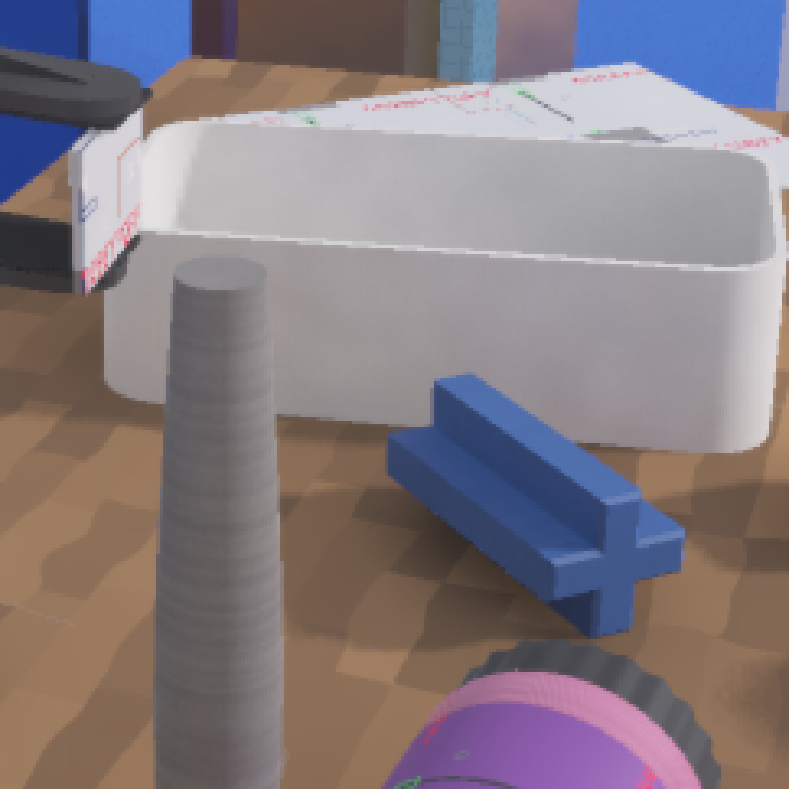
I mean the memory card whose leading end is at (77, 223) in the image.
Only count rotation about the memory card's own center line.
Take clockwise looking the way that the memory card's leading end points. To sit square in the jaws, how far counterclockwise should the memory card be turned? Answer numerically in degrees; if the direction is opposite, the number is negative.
4
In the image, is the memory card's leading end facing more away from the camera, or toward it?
toward
